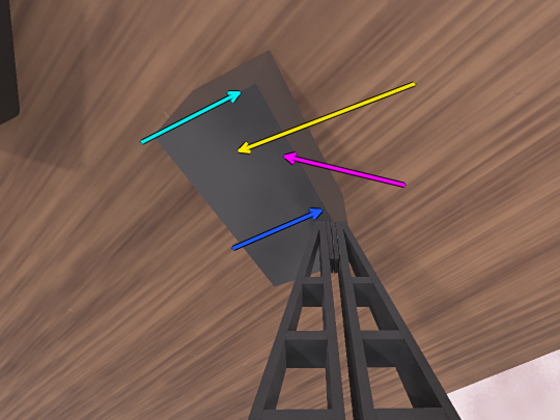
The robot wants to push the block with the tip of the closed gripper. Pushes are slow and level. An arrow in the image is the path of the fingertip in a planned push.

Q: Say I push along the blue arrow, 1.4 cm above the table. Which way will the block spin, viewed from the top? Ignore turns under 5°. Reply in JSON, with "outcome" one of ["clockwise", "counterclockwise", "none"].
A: {"outcome": "counterclockwise"}
